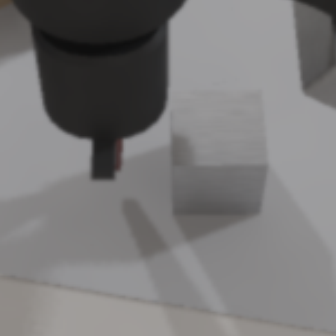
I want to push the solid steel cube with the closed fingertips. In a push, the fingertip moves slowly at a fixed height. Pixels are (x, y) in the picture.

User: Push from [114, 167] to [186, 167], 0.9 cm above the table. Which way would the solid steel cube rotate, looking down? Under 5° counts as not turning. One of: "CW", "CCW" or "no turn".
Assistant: no turn
